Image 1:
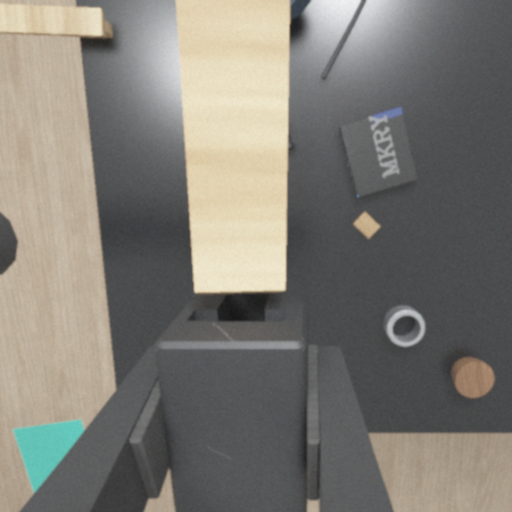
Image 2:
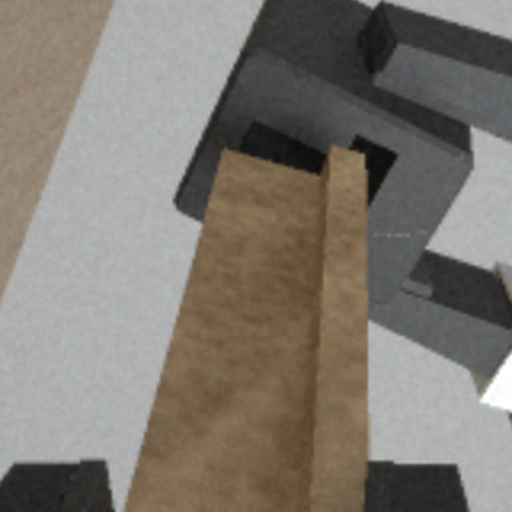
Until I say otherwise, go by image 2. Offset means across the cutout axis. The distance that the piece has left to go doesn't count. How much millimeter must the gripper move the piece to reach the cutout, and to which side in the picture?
2.5 mm to the right
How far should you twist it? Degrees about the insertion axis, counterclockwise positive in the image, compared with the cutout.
-10
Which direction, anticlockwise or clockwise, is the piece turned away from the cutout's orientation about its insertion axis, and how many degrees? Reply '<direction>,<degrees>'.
anticlockwise,10
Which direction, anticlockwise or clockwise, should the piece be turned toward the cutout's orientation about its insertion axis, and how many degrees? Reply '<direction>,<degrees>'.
clockwise,10
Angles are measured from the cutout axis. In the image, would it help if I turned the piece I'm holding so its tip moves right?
Yes
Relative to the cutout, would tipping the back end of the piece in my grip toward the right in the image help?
No
